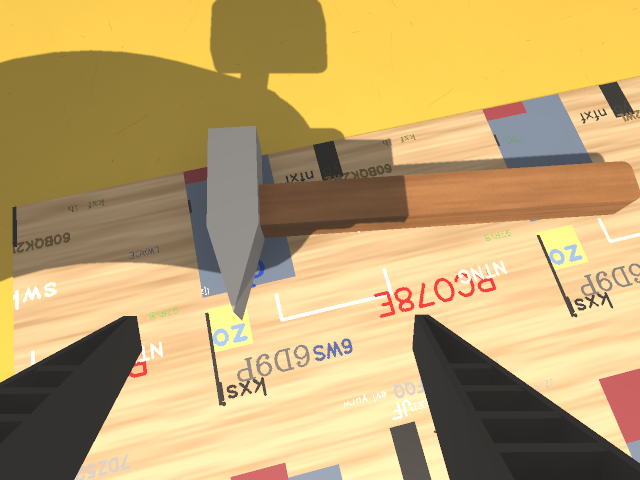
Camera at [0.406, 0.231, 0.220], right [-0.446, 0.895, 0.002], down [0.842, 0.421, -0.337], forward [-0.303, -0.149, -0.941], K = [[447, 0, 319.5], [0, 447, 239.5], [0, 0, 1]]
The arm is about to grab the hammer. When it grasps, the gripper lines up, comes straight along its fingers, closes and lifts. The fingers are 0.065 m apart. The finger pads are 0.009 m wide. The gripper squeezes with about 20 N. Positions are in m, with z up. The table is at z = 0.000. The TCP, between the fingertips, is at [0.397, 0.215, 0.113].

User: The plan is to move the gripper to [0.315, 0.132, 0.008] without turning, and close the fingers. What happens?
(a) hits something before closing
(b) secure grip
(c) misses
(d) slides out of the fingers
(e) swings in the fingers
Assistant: b

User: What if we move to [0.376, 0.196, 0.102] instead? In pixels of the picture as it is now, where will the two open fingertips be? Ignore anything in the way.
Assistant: [139, 239] and [371, 238]

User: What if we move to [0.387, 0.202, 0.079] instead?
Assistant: [160, 300] and [364, 299]
